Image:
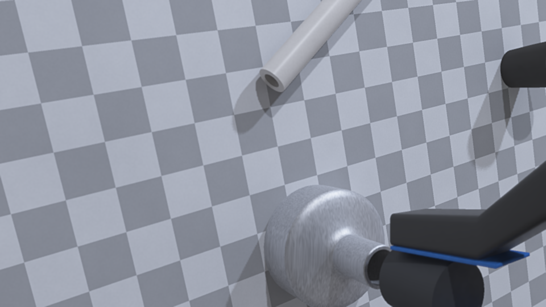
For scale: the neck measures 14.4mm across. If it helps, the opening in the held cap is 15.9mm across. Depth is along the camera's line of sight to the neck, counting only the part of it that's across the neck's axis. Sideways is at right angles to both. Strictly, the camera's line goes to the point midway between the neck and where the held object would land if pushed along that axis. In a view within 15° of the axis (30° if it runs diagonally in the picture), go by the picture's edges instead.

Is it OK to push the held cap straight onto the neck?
Yes. It's lined up and straight, so slide it straight on.
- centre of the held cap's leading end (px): (403,275)
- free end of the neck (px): (381,267)
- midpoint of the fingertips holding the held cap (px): (410,278)
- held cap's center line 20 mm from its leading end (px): (458,296)
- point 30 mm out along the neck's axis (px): (458,298)
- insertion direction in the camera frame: [-0.46, -0.05, 0.89]
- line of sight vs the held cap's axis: 47 degrees
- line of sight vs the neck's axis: 44 degrees
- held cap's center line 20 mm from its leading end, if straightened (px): (458,296)
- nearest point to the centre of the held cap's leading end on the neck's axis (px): (403,276)
